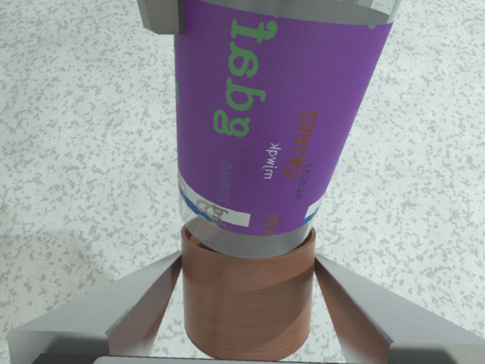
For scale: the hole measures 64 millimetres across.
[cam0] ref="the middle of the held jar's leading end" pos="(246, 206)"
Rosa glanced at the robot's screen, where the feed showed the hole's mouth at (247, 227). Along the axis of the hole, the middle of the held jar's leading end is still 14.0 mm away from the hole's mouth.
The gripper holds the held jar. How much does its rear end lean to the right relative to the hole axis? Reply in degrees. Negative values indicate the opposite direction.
7
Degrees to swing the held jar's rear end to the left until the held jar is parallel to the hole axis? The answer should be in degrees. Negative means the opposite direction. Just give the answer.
7
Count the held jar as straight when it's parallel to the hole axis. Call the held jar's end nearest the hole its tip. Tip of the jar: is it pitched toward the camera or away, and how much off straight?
Away, 27°
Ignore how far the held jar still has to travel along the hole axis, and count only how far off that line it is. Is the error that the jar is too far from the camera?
No
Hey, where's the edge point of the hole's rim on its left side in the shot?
(186, 226)
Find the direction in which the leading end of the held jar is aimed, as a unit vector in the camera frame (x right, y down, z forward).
[-0.11, 0.77, 0.62]
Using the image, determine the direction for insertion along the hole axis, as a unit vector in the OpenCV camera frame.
[-0.01, 0.98, 0.19]
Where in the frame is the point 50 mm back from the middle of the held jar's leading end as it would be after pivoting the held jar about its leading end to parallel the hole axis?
(247, 97)
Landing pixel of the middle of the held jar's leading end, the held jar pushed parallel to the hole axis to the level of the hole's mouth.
(245, 233)
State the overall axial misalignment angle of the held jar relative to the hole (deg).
28°
